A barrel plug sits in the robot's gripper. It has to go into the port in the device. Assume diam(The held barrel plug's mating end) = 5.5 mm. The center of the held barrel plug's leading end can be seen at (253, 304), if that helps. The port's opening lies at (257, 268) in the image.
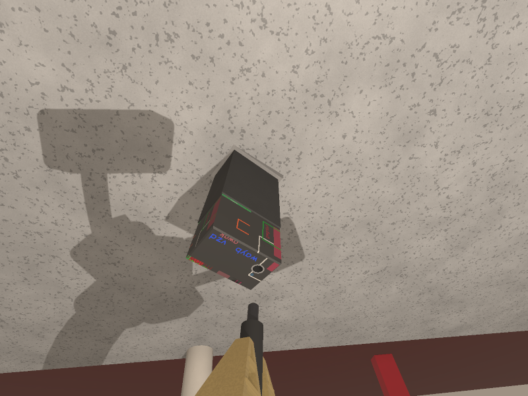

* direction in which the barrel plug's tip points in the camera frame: [0.02, -0.56, 0.83]
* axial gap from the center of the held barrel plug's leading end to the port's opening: 24.3 mm
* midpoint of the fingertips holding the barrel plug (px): (251, 350)
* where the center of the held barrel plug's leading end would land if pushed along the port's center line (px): (255, 267)
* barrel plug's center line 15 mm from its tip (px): (251, 334)
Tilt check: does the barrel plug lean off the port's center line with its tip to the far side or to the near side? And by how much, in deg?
0°
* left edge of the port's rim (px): (252, 268)
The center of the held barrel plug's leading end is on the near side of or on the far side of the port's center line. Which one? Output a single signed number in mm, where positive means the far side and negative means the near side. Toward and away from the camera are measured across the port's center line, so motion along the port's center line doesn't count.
-0.9
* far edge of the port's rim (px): (257, 272)
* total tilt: 0°
